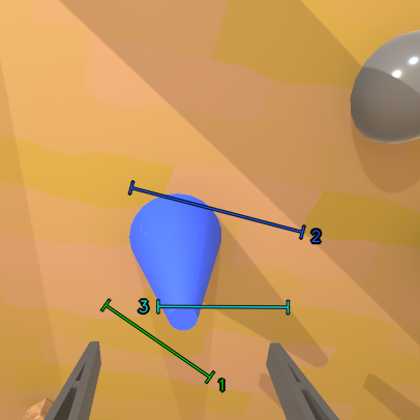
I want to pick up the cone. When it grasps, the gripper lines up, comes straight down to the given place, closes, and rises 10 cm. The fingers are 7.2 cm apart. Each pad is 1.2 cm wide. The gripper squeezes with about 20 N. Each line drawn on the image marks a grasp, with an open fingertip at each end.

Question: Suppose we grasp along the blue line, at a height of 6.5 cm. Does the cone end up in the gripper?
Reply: No
